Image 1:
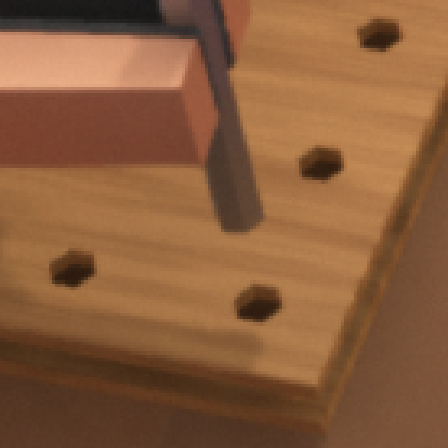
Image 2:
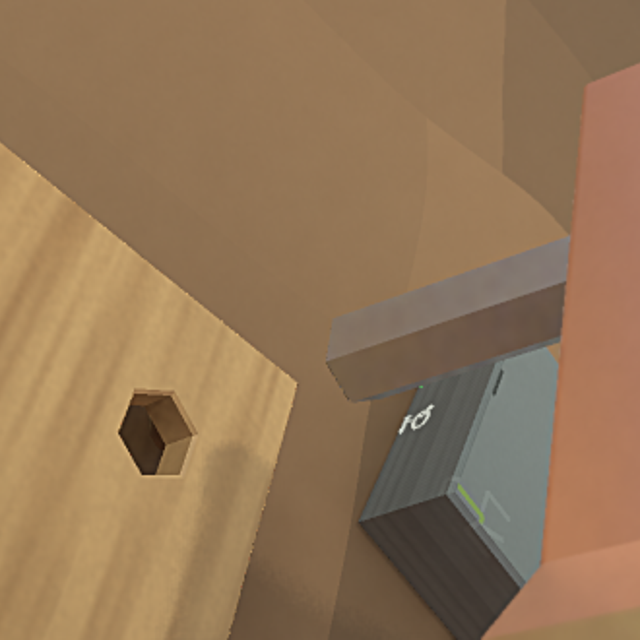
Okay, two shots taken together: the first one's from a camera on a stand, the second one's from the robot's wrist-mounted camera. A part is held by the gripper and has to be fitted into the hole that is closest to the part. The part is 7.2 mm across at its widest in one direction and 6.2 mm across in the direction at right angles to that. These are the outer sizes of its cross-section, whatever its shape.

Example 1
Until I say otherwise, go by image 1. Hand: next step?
Turn the part 7.3° clockwise, as seen from its tail end. Then push it straight in.
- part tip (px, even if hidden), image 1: [240, 218]
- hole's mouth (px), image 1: [257, 302]
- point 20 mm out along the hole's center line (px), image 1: [238, 213]
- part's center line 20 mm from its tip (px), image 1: [216, 125]
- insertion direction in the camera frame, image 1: [0.02, 0.70, 0.71]
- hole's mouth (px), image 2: [159, 433]
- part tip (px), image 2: [352, 360]
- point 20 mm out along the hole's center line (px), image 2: [362, 357]
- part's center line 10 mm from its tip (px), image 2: [466, 322]
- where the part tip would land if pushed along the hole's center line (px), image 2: [159, 432]
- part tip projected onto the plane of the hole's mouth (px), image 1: [257, 302]
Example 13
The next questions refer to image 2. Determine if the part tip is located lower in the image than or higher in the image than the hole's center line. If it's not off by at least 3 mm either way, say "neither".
neither
